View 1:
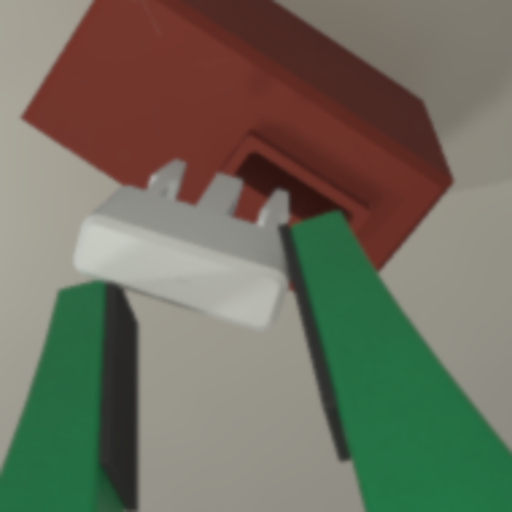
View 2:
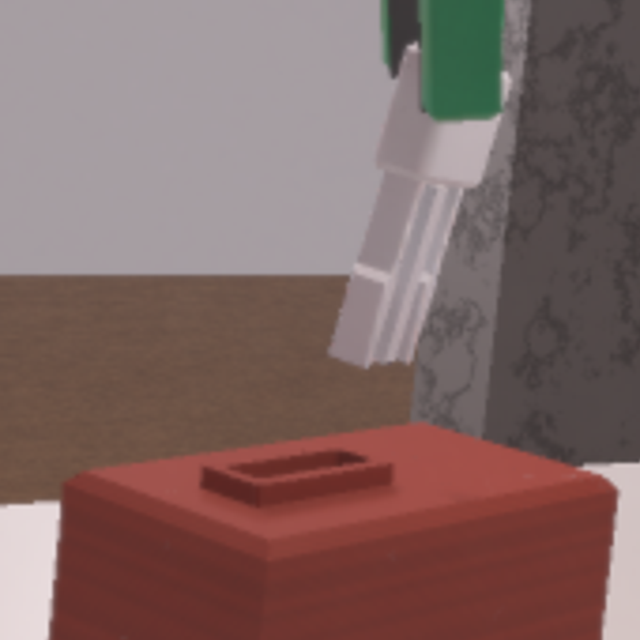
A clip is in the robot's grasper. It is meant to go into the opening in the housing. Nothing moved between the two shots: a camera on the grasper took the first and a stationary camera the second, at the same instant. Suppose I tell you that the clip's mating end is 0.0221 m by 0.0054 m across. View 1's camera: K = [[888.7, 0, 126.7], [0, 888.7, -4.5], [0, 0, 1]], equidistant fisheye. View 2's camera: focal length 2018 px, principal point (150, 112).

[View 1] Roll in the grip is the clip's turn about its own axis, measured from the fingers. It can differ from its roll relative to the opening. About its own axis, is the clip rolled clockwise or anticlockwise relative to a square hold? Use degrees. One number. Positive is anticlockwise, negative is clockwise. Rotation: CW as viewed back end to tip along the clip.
-32

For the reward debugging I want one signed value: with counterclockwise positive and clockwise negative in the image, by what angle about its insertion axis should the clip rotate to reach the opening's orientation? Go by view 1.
-20°

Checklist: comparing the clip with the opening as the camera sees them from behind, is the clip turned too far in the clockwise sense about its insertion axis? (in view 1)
No
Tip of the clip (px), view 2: (370, 358)
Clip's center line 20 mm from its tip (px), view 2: (413, 218)

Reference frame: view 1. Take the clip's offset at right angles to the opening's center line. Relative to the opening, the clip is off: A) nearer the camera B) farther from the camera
A

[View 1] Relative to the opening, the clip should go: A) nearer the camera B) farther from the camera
B
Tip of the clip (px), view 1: (226, 191)
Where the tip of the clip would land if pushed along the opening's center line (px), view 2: (360, 452)
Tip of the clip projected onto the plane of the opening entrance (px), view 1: (232, 160)
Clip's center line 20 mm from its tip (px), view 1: (207, 224)
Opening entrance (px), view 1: (294, 196)

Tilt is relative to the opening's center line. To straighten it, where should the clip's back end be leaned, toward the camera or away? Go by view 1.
It should be leaned away from the camera.

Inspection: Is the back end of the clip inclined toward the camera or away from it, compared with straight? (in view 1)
The back end is inclined 10° toward the camera.

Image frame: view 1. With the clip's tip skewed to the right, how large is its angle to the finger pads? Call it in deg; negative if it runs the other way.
8
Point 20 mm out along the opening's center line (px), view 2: (315, 313)
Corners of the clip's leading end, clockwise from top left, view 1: (173, 158), (288, 192), (279, 222), (165, 188)
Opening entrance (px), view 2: (300, 463)
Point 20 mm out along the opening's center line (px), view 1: (293, 248)

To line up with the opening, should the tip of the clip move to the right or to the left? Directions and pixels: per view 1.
Right

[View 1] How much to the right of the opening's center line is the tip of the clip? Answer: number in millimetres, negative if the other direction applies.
-11.8
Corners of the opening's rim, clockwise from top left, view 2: (221, 466), (339, 448), (375, 460), (258, 479)

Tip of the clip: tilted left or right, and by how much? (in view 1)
Right by 4°

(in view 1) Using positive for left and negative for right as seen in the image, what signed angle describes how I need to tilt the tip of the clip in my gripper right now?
4°

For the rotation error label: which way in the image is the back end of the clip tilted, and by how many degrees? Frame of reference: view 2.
Right, 11°

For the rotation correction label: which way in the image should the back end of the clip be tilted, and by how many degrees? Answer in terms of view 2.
Left, 11°
